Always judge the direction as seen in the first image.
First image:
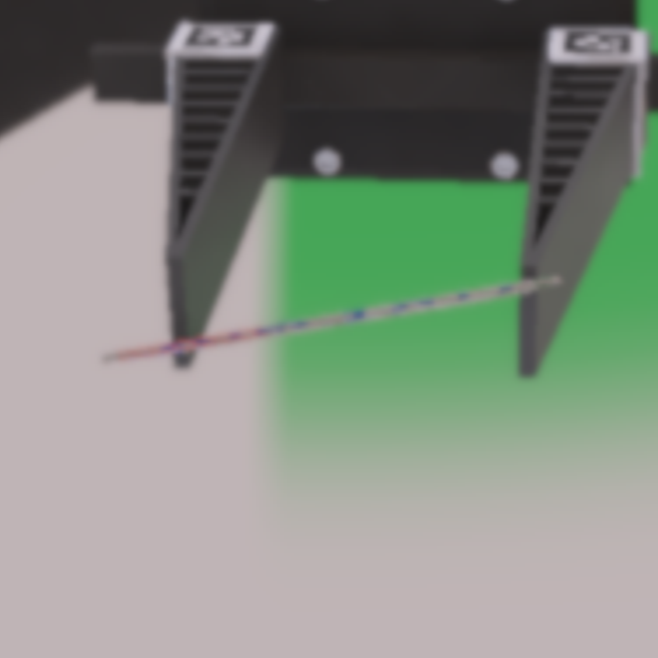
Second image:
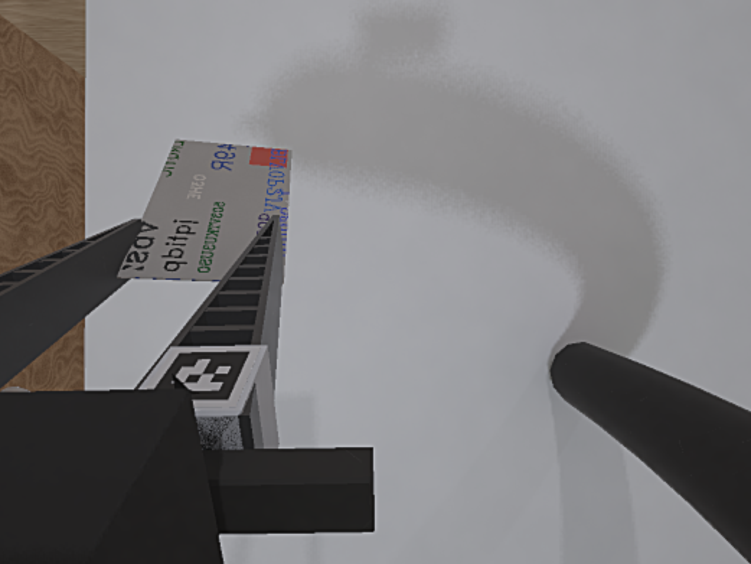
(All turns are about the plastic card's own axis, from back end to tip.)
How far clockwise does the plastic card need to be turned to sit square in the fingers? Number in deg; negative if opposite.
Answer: 11
